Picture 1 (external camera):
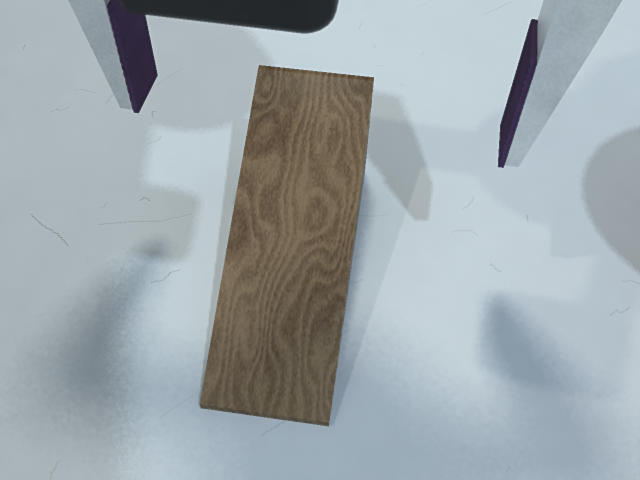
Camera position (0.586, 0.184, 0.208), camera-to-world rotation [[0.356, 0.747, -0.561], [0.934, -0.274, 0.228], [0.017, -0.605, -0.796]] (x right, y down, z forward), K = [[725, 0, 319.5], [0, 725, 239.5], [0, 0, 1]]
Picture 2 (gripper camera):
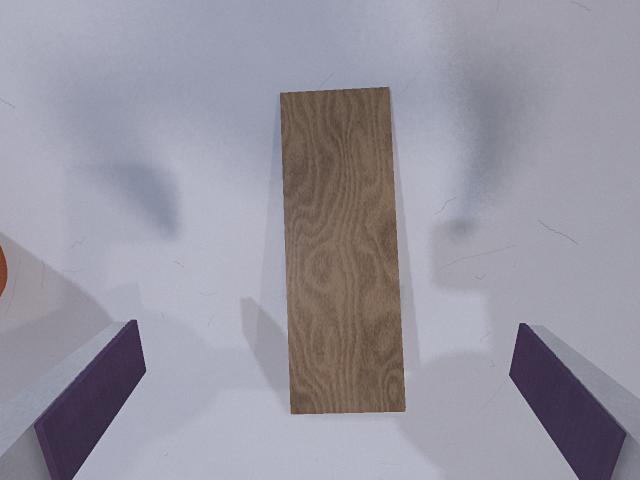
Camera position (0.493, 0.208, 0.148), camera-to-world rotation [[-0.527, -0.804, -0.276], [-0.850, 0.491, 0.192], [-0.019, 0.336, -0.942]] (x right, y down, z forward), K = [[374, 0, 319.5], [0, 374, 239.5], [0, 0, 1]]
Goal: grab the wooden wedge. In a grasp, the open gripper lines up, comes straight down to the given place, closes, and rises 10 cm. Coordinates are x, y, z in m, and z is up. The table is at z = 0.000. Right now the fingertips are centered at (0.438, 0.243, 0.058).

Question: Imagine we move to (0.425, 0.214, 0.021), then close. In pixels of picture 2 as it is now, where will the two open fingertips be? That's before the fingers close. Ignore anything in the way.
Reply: (267, 279) and (553, 281)

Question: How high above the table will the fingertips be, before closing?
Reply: 0.021 m

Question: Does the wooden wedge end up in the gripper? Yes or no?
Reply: Yes

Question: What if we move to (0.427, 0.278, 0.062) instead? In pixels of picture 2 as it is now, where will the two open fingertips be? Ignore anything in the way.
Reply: (72, 428) and (421, 433)

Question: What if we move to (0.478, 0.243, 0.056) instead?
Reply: (45, 229) and (449, 231)
